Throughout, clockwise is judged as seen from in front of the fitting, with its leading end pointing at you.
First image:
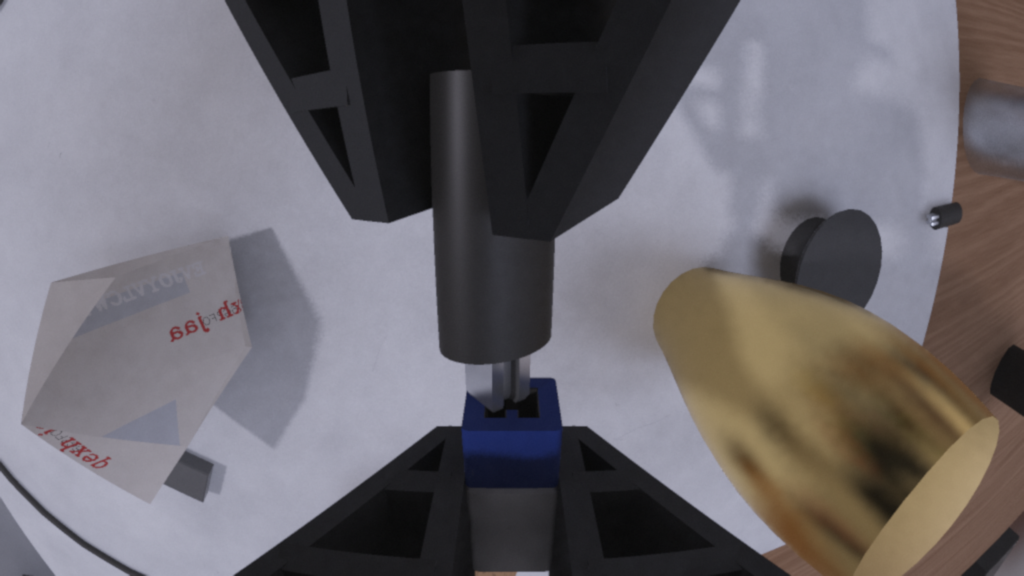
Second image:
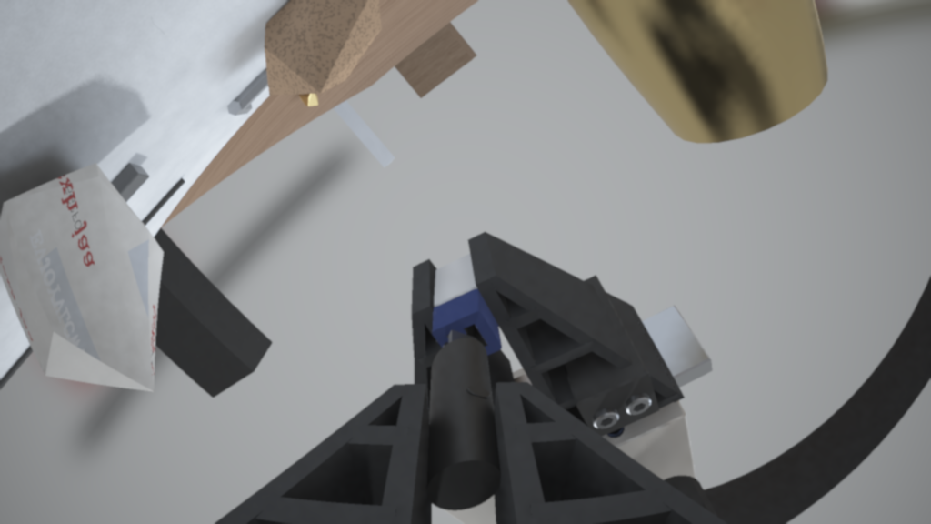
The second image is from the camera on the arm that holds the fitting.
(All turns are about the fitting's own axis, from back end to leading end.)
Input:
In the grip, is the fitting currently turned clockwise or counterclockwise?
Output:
counterclockwise
